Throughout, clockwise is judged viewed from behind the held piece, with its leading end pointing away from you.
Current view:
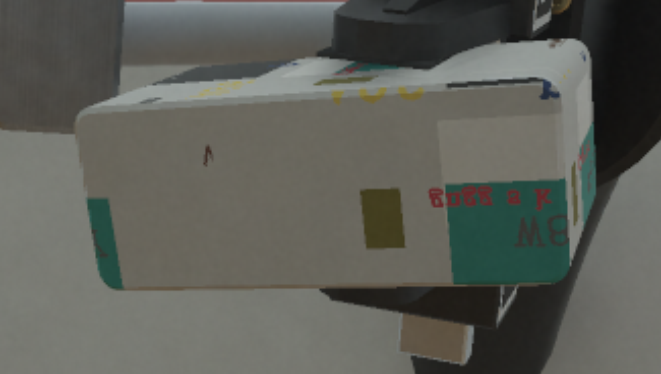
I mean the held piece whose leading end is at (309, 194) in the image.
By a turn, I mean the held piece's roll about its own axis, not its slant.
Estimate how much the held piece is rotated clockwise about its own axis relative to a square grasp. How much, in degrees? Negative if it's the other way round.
10
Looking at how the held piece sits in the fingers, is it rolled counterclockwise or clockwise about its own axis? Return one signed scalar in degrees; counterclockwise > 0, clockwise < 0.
-10
